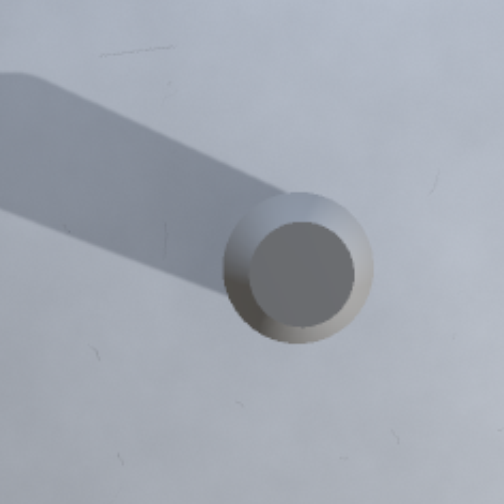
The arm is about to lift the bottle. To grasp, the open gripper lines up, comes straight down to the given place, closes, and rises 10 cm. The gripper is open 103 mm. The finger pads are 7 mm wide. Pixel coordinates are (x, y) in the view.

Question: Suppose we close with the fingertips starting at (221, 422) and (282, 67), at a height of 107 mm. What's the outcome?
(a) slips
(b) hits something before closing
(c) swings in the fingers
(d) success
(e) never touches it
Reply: a
